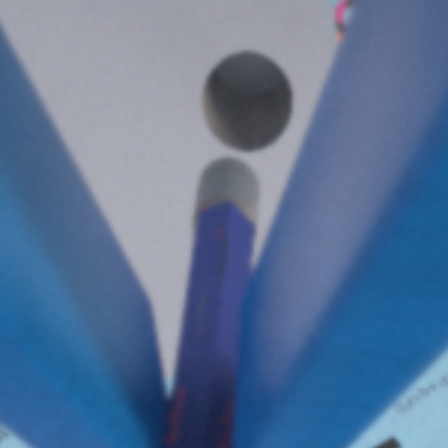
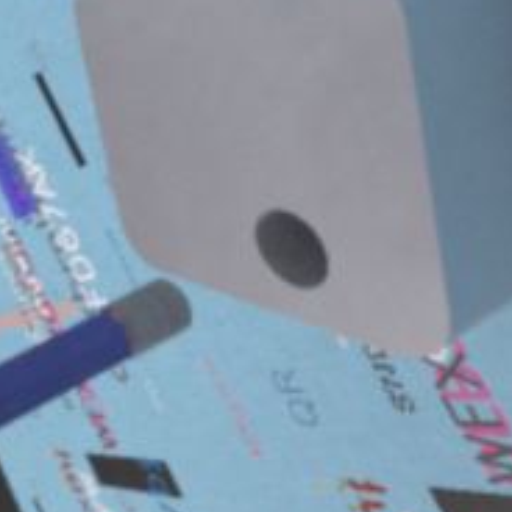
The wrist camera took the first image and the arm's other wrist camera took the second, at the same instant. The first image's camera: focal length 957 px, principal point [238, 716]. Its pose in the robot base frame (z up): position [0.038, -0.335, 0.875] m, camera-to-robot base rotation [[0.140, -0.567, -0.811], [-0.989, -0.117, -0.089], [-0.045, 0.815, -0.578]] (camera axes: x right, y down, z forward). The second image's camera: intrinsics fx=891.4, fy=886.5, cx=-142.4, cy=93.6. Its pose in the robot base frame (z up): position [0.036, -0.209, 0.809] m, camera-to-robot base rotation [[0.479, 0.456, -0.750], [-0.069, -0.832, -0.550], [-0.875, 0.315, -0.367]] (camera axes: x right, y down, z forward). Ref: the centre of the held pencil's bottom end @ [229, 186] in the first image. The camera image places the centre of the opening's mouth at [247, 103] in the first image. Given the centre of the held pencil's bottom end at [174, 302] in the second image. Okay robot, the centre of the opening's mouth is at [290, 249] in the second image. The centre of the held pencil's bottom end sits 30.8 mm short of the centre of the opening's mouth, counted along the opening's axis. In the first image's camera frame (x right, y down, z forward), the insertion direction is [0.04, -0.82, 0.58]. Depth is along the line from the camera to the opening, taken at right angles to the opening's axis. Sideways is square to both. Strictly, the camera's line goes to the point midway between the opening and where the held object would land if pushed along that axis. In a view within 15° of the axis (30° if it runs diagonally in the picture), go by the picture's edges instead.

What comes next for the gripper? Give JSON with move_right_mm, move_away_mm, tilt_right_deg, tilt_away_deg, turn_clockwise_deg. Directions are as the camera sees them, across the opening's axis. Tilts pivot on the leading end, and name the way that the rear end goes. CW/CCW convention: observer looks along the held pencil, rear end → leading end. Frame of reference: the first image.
{"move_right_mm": 1.8, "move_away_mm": -0.6, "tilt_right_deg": 0, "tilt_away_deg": 0, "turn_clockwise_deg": 0}
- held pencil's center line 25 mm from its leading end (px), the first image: [220, 267]
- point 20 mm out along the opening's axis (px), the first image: [242, 154]
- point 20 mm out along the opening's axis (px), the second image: [217, 288]
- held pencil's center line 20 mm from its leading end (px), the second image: [91, 346]
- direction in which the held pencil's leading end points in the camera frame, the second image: [0.88, -0.31, 0.37]
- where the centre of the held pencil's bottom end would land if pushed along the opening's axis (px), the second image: [289, 240]
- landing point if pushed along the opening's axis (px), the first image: [237, 105]
